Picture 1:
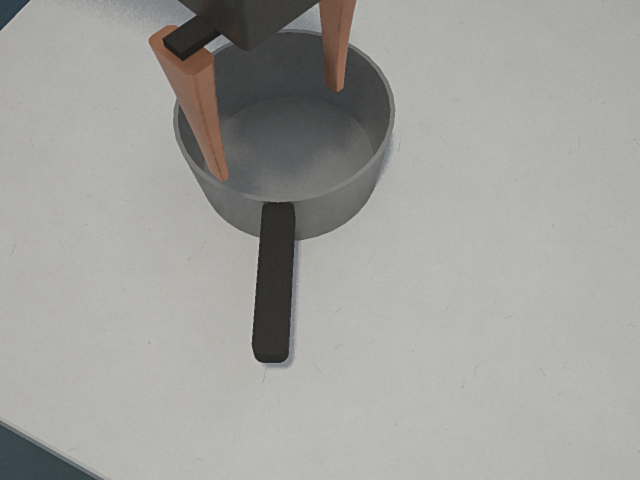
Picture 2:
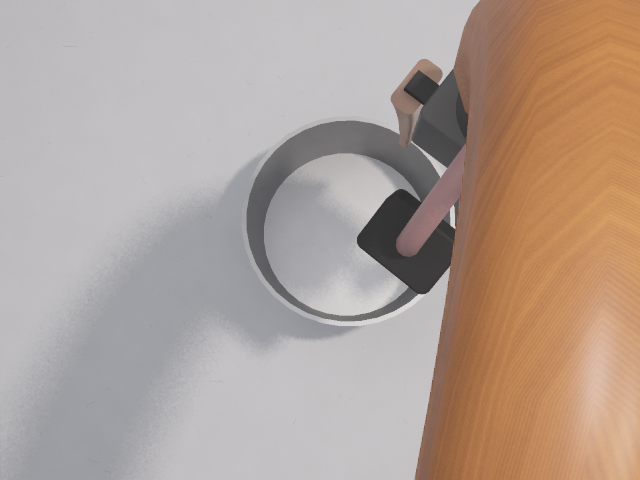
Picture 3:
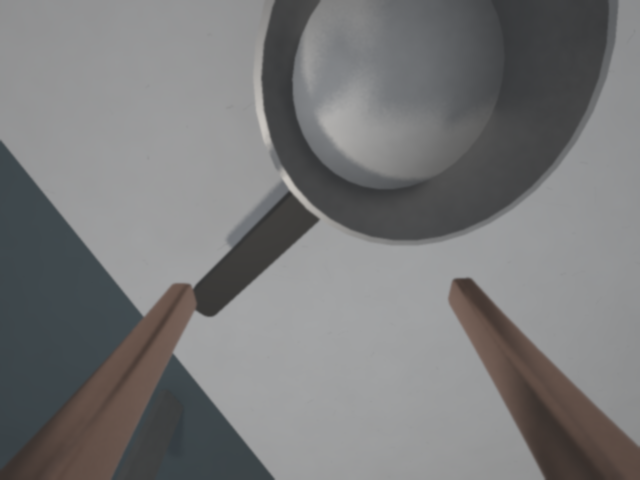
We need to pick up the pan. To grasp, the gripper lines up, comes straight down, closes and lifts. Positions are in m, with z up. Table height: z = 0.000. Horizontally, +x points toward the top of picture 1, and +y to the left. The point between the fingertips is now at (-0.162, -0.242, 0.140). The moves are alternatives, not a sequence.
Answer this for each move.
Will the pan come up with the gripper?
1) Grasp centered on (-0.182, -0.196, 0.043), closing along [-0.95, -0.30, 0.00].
No.
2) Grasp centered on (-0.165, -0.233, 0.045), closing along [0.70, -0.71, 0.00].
No.
